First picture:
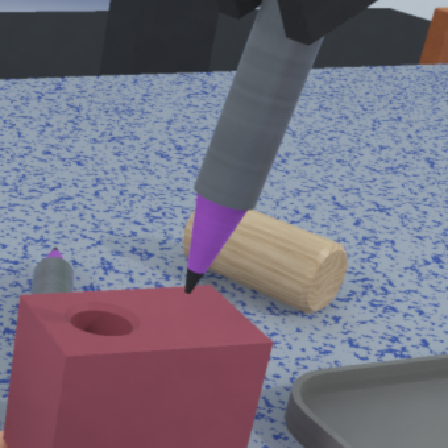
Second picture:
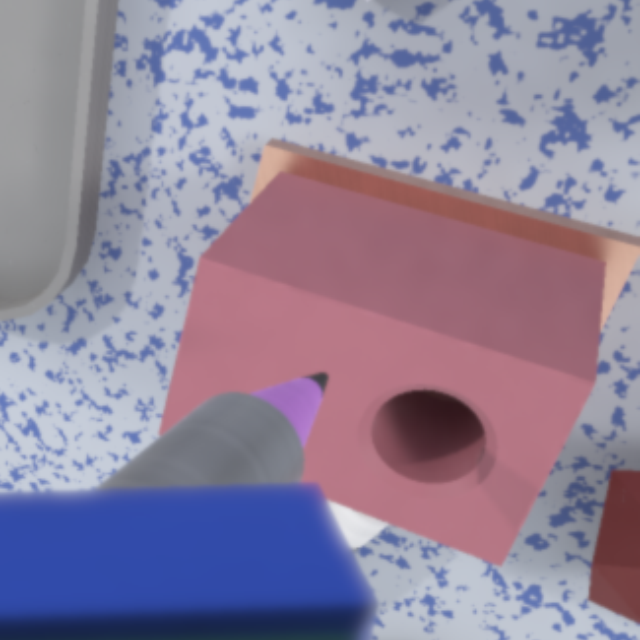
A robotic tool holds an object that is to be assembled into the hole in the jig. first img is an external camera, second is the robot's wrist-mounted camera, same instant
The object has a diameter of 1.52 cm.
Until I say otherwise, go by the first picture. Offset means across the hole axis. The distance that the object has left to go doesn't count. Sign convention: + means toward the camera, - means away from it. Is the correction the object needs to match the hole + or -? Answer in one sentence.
The correction is -.

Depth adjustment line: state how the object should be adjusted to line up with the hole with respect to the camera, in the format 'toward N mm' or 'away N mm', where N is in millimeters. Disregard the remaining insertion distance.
away 2.8 mm

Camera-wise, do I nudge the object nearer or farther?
farther

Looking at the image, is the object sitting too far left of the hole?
No

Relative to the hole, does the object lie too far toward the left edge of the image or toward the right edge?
It lies too far toward the right edge.

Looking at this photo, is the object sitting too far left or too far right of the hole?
It's sitting too far right.

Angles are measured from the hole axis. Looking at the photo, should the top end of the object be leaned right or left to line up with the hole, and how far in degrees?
Left, 9.0°

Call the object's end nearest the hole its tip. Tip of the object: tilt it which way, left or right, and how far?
9.0° to the right

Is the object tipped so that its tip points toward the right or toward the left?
Its tip points toward the left.
